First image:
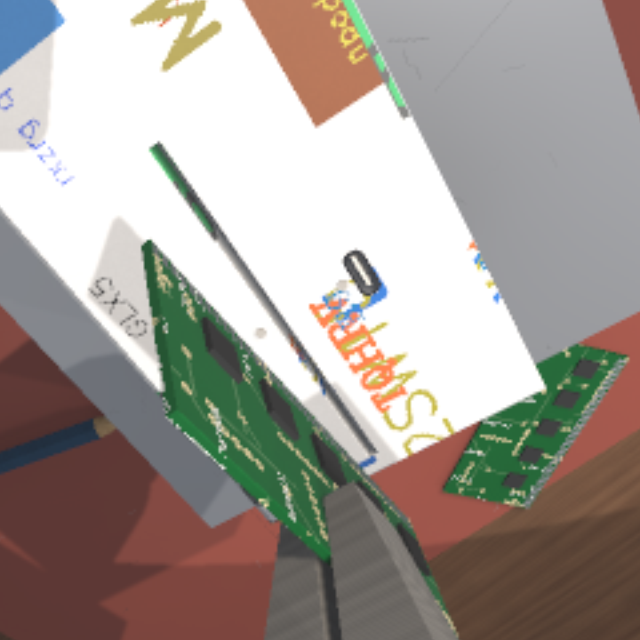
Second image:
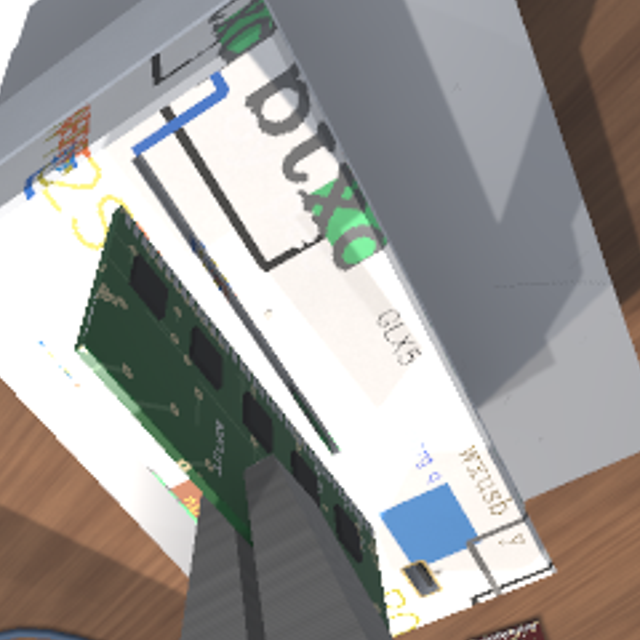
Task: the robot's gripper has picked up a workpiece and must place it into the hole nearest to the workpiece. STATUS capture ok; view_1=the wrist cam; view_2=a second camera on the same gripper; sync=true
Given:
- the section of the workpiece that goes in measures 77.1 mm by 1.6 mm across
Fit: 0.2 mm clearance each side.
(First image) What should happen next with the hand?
Swing the workpiece's tail end 5.7° to the left and 2.5° toward the viewer, pivoting on its leading end. Twist it 3.9° clockwise, as seen from its tail end. Shift the workpiece 0.9 mm to the left and 2.2 mm toward the viewer. Then push it straight in.

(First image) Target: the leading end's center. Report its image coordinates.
(296, 403)

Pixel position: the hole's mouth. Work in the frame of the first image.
(279, 321)

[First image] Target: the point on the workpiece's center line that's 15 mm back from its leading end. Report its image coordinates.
(315, 461)

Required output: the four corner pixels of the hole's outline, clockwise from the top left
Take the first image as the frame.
(154, 156), (164, 149), (374, 449), (366, 453)

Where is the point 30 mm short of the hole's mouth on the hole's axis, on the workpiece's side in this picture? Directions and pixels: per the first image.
(293, 417)

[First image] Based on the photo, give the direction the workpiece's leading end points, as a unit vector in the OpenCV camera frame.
[-0.14, -0.68, 0.72]

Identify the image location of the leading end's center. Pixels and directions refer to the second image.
(258, 387)

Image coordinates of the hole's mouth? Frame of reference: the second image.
(249, 324)

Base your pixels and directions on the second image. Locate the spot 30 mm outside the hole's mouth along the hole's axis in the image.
(269, 419)

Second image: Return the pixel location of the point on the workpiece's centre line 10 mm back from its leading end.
(259, 421)

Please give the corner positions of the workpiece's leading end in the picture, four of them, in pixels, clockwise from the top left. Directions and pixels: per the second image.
(120, 218), (128, 212), (368, 520), (361, 524)

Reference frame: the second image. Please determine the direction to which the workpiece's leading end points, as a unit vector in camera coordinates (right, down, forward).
[0.08, -0.64, 0.77]

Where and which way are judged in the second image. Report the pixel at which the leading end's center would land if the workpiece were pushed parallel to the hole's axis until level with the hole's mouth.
(244, 315)

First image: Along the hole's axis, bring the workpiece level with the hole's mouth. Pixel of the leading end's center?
(285, 331)

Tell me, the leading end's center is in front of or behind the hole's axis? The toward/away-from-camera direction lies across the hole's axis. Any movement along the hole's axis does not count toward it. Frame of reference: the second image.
in front

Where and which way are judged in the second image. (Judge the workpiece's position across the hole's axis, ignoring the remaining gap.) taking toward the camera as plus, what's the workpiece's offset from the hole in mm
+2.2 mm
